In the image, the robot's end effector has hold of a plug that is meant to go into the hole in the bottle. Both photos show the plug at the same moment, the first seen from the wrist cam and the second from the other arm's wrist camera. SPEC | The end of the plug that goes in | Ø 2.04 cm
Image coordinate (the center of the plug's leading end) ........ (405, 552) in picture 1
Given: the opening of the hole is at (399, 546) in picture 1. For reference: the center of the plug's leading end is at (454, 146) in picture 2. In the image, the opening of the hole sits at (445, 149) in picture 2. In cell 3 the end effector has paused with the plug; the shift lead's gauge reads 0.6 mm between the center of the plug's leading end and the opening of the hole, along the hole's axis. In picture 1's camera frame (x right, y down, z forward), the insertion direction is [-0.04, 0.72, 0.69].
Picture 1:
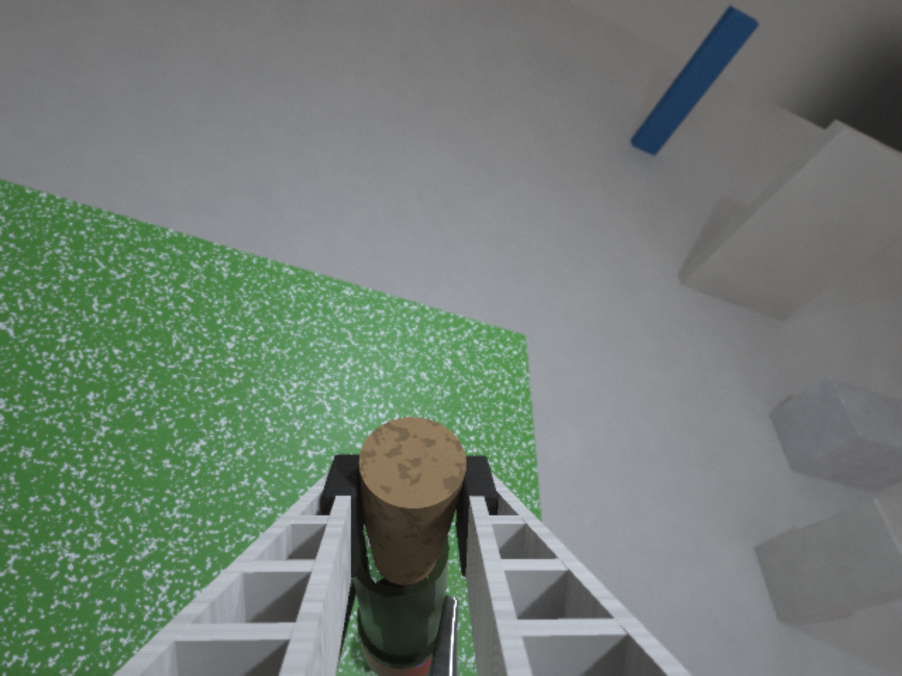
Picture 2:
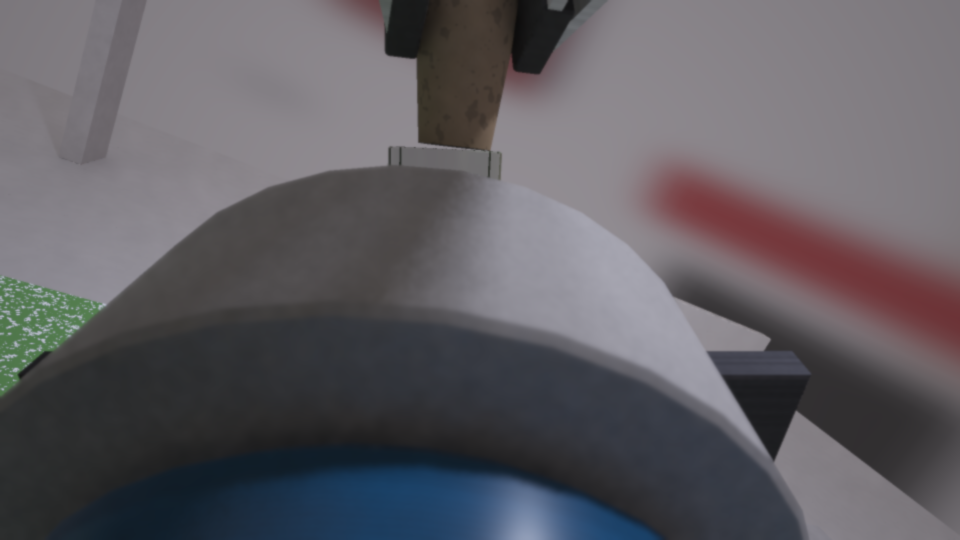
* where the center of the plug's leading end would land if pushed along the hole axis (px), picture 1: (405, 553)
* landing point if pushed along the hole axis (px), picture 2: (454, 149)
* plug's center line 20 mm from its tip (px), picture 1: (408, 513)
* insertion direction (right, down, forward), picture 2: [-0.05, 0.97, 0.22]
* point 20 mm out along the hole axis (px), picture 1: (397, 506)

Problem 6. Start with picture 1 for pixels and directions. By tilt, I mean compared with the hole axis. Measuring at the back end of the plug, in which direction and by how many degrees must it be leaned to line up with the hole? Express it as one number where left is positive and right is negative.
+3°
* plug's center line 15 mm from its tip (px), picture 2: (461, 76)

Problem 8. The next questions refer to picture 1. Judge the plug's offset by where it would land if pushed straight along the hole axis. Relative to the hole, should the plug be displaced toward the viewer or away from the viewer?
Away from the viewer
